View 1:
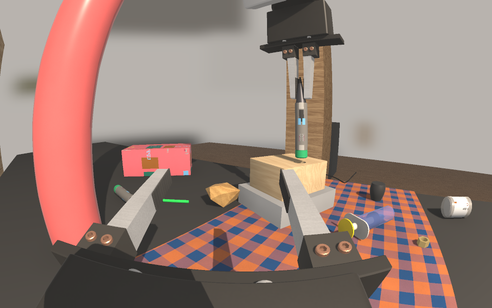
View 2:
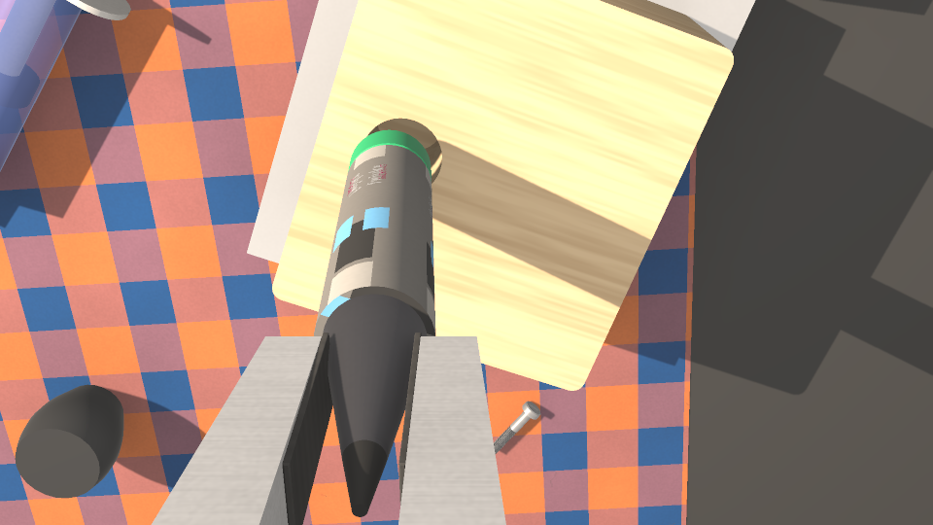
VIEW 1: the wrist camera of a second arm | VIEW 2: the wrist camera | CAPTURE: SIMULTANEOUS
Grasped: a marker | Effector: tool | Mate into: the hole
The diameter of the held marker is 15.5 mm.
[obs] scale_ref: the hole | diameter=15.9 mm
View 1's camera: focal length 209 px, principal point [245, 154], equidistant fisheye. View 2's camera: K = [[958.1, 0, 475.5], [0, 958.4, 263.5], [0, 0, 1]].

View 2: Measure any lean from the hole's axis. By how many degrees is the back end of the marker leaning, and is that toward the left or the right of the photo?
3°, toward the right.
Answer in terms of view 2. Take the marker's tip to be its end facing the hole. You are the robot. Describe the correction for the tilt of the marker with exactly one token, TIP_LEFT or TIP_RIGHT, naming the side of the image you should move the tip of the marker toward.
TIP_RIGHT
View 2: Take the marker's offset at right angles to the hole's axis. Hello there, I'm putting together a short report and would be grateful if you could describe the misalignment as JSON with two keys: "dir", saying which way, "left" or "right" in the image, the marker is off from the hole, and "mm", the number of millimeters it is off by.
{"dir": "left", "mm": 1.6}
